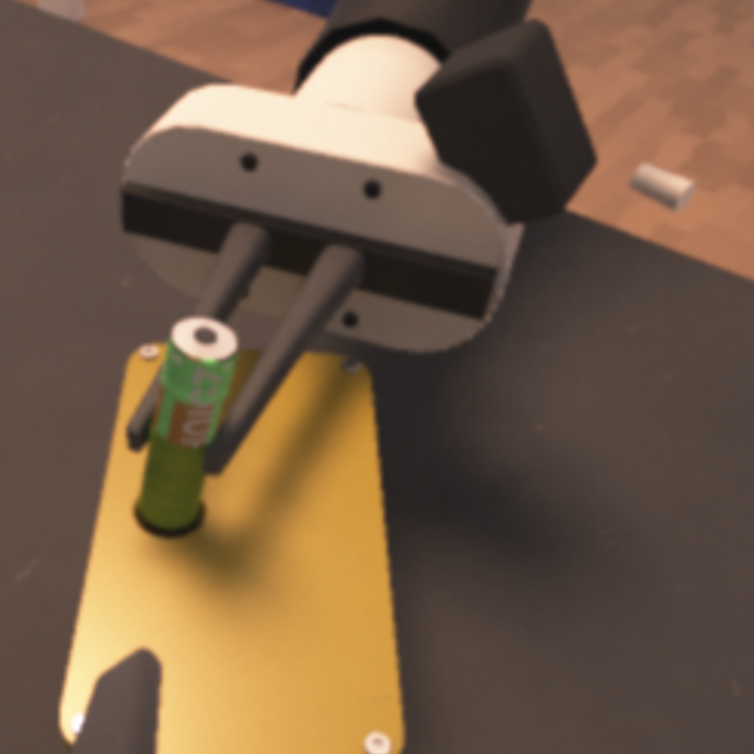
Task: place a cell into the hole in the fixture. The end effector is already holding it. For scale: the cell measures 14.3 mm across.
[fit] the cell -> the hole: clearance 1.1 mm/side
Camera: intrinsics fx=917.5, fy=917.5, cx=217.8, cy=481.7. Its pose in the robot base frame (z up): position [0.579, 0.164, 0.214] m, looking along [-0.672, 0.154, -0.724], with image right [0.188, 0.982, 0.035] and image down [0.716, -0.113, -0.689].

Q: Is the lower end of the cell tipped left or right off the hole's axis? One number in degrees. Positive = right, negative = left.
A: -9

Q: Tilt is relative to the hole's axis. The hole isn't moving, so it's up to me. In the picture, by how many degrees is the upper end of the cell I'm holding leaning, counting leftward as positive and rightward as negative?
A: -9°

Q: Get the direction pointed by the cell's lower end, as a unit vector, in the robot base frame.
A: [-0.01, -0.15, -0.99]

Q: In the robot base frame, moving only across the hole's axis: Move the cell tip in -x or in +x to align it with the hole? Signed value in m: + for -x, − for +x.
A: 0.000

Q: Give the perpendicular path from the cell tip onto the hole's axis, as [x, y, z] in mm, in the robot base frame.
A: [0.3, 0.4, 0.0]
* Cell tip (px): (167, 506)
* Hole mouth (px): (169, 510)
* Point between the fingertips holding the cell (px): (171, 454)
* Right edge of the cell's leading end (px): (197, 509)
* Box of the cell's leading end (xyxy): [137, 484, 197, 529]
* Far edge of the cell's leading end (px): (167, 484)
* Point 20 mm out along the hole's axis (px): (169, 450)
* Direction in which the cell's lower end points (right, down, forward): [-0.19, 0.69, 0.70]
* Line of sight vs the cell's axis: 43°
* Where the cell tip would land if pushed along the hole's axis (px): (167, 509)
